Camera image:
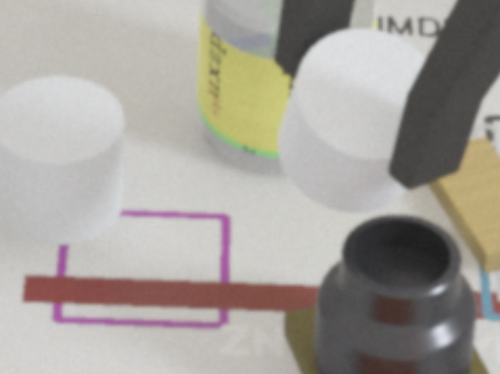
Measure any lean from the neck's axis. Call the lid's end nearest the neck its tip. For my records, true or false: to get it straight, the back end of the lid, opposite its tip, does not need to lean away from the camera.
False
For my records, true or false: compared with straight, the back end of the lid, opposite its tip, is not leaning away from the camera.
True
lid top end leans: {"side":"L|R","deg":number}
{"side":"R","deg":8}
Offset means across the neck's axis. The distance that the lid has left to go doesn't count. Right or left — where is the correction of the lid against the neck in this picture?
Right
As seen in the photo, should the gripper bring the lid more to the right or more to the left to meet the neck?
It should bring it more to the right.
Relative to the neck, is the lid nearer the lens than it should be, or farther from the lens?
Farther
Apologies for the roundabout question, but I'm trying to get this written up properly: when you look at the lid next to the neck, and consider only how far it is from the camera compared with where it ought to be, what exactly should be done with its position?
Move it closer to the camera
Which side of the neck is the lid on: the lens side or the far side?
the far side
